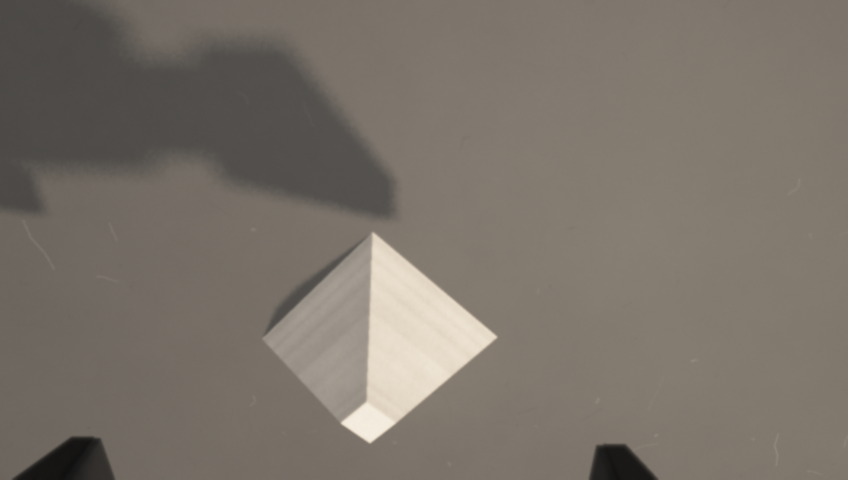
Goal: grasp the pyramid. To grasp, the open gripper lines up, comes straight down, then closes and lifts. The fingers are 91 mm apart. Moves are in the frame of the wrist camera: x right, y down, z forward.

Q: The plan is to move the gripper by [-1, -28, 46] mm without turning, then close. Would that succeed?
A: No

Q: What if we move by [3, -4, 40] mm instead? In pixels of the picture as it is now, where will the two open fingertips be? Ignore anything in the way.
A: [209, 381] and [556, 385]

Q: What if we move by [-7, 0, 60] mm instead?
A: [202, 378] and [506, 382]

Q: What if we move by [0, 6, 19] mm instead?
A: [158, 451] and [565, 457]

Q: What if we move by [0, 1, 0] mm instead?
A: [109, 462] and [591, 468]

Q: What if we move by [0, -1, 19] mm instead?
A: [157, 420] and [565, 426]

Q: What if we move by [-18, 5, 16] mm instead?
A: [67, 451] and [483, 457]
